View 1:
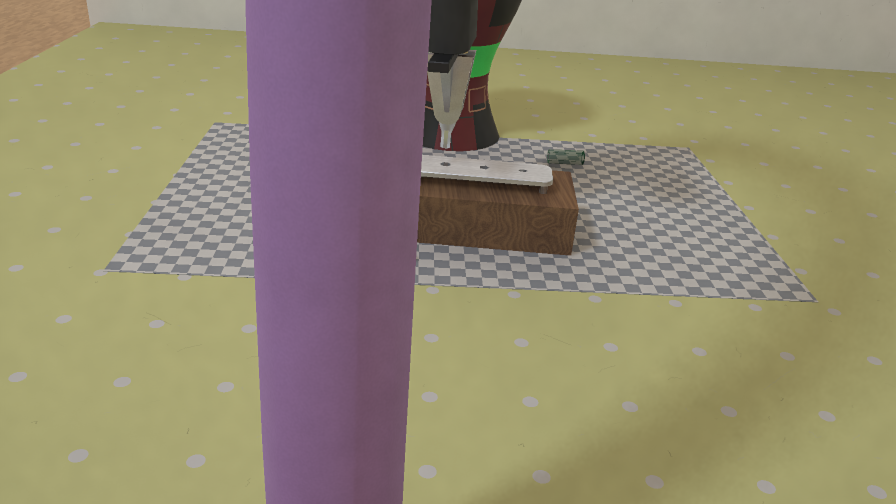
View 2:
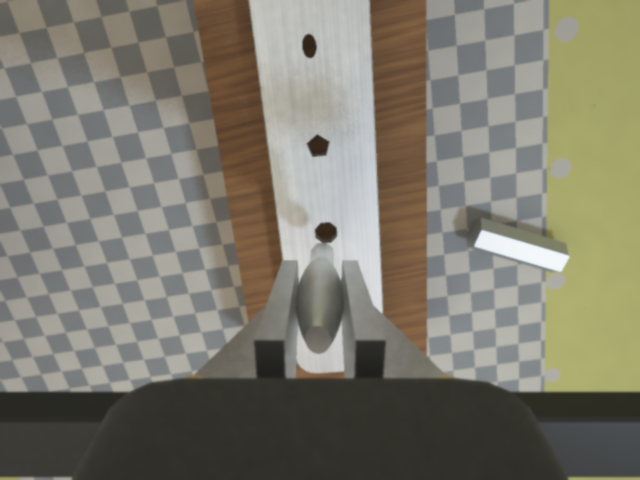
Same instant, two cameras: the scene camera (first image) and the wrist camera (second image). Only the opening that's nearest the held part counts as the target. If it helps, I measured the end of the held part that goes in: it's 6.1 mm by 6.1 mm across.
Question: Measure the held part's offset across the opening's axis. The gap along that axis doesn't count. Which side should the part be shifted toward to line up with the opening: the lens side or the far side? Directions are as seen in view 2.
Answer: the lens side
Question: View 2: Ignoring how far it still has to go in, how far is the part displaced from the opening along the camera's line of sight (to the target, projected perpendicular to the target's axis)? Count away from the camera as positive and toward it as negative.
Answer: +1.2 mm
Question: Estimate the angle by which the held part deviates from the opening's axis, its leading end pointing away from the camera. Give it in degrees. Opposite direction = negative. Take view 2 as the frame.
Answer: 1
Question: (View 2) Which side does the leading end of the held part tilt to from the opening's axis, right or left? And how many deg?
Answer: right, 1 degree
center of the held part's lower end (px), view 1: (445, 146)
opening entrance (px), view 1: (445, 164)
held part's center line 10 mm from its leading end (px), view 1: (446, 132)
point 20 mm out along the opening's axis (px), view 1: (447, 135)
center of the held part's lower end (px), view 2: (322, 252)
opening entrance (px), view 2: (326, 232)
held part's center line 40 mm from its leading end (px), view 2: (318, 332)
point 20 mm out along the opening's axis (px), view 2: (326, 261)
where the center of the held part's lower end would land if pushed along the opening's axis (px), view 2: (322, 236)
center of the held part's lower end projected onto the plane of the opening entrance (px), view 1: (444, 163)
